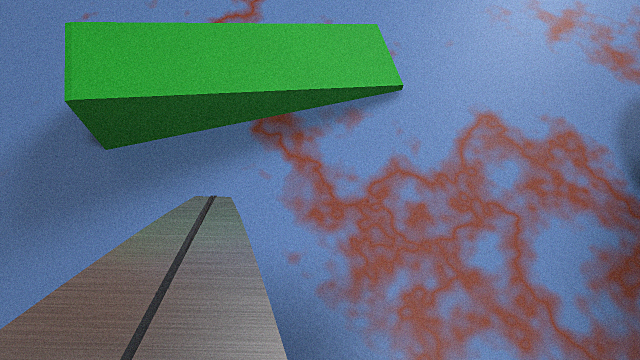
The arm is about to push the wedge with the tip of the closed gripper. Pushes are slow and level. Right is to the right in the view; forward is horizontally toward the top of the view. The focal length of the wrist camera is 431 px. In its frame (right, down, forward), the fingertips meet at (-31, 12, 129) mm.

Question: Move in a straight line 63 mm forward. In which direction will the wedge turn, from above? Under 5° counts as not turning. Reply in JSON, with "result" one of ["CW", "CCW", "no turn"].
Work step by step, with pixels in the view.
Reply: The push goes from (216, 220) to (236, 58).
In the view, it goes mostly up.
The center of mass is at (207, 75).
The push's line passes right of the center of mass.
Pushing up, right of the center of mass, turns it counterclockwise.
Answer: {"result": "CCW"}

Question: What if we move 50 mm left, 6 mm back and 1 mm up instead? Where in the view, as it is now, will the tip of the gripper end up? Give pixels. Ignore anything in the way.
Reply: (43, 238)

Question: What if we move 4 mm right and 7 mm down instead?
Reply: (235, 229)

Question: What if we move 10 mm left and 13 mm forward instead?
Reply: (188, 180)
